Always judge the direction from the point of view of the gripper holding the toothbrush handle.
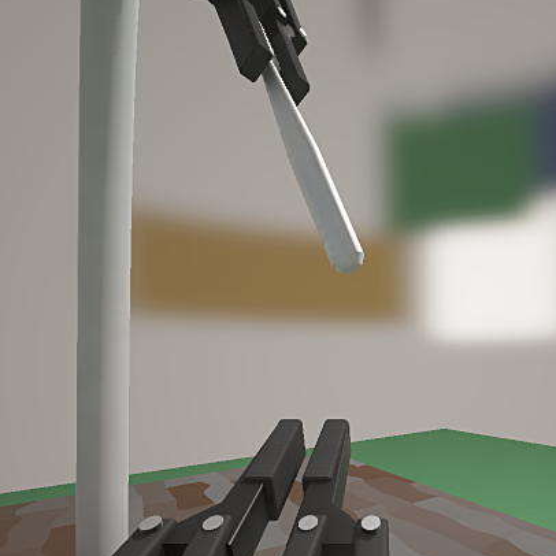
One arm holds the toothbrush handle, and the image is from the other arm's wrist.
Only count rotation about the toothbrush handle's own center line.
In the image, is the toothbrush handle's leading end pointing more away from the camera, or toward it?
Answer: Toward
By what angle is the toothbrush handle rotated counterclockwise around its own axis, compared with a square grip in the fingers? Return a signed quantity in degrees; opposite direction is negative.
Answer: 19
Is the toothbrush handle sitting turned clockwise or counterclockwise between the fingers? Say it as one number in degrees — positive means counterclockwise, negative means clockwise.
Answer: 19
